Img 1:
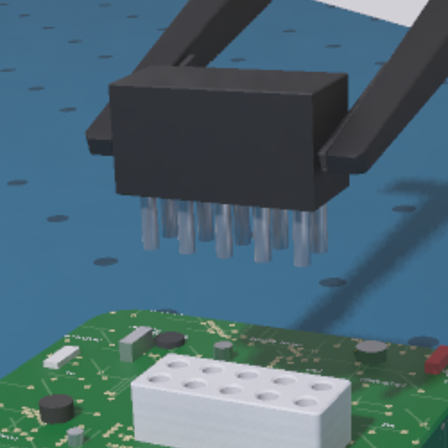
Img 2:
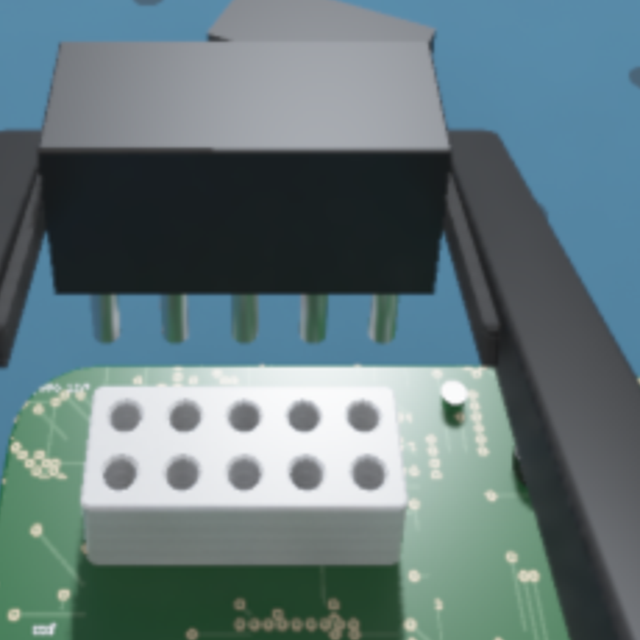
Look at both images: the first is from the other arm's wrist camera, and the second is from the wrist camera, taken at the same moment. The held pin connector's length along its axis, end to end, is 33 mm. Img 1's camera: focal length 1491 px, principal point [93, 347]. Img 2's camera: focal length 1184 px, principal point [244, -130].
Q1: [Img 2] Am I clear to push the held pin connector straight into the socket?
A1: Yes. It's lined up and straight, so guide it straight in.
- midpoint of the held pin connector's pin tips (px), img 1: [234, 249]
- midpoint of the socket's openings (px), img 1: [239, 381]
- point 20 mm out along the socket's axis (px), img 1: [235, 287]
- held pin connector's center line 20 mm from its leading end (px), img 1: [229, 148]
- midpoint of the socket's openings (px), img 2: [244, 443]
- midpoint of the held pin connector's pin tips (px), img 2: [244, 303]
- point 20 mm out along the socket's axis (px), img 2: [244, 345]
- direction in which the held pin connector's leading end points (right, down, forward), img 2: [0.00, 0.85, 0.52]
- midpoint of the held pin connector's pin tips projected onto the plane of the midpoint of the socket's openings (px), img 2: [244, 444]
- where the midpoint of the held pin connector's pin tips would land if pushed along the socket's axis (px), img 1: [239, 381]
